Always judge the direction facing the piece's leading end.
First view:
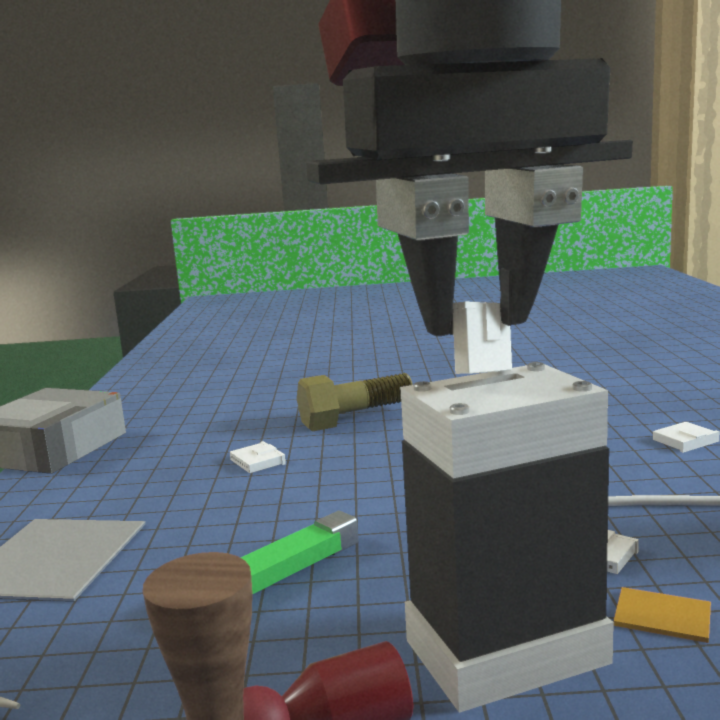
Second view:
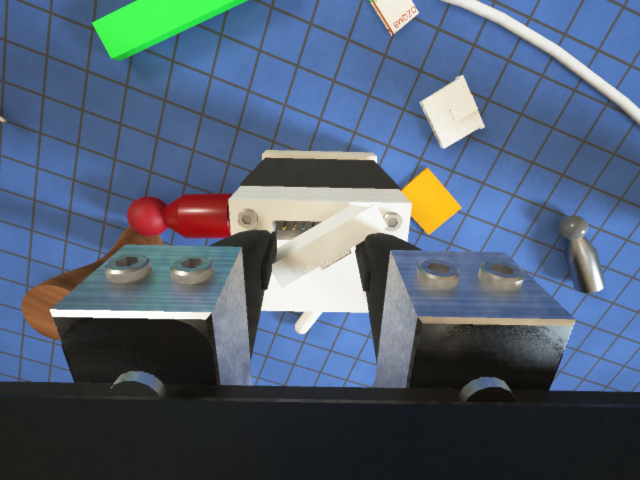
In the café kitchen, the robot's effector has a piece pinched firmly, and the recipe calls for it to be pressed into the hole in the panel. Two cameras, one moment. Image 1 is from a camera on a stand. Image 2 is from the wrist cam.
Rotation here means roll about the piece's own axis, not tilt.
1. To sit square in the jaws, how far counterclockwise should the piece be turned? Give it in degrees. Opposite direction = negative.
31
